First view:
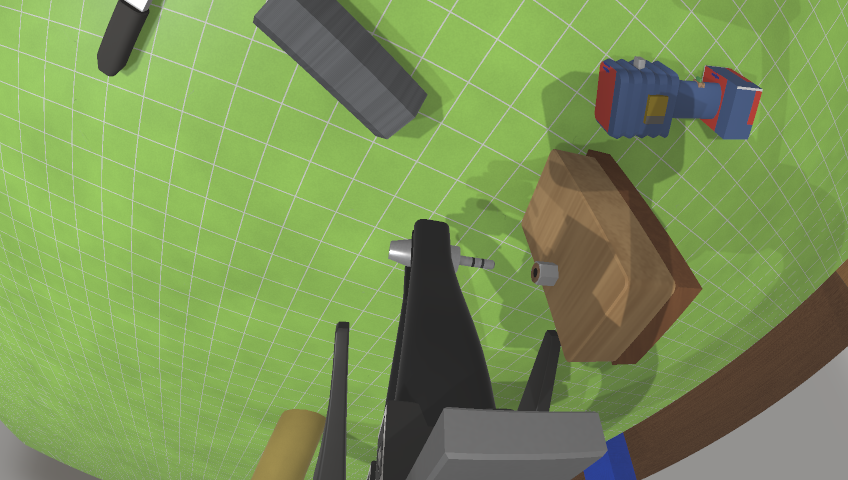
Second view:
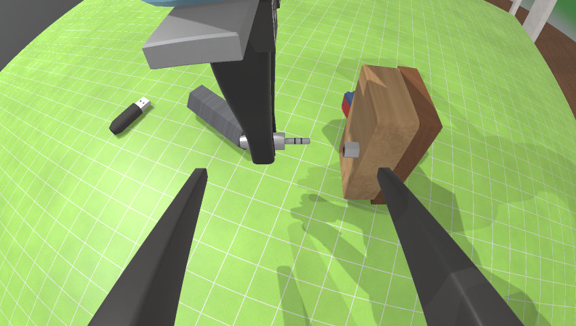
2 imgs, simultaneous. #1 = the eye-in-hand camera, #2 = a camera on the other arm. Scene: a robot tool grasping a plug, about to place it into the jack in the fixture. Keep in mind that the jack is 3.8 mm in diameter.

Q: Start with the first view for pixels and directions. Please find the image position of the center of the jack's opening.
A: (535, 272)
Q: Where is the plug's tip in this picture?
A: (493, 265)
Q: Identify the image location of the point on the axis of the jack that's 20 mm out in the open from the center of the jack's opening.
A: (487, 268)
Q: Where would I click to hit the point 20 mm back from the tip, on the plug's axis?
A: (440, 257)
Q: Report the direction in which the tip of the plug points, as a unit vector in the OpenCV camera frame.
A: [0.98, 0.15, 0.12]
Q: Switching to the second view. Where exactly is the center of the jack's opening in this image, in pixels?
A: (343, 149)
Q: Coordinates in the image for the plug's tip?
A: (309, 141)
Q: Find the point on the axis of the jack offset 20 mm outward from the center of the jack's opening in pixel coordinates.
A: (308, 148)
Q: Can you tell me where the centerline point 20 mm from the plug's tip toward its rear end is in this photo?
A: (273, 141)
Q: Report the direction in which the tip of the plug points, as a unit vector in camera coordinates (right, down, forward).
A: [1.00, -0.01, -0.04]
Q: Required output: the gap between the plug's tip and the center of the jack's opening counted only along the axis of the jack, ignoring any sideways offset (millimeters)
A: 19
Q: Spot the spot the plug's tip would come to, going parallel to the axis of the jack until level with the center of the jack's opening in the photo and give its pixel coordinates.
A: (343, 142)
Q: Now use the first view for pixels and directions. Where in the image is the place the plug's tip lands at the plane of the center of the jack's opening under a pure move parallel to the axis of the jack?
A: (540, 269)
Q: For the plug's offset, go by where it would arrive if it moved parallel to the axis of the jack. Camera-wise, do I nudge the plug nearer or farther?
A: farther
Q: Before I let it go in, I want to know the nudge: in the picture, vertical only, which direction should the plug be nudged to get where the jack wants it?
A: Down
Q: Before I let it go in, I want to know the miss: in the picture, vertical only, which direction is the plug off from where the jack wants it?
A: Up
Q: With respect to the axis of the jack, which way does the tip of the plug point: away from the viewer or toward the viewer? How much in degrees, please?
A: 3° toward
